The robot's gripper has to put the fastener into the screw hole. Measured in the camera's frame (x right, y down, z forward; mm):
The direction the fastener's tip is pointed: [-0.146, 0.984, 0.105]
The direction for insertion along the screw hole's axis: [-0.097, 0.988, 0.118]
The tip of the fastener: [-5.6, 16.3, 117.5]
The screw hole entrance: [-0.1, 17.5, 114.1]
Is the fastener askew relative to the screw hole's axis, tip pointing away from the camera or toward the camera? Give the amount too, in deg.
Toward, 1°

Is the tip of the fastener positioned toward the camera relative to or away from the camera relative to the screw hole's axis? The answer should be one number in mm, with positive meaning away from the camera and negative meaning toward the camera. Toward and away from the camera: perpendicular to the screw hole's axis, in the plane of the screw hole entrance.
3.6

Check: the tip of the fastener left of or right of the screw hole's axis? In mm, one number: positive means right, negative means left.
-5.5

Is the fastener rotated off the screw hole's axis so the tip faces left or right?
Left
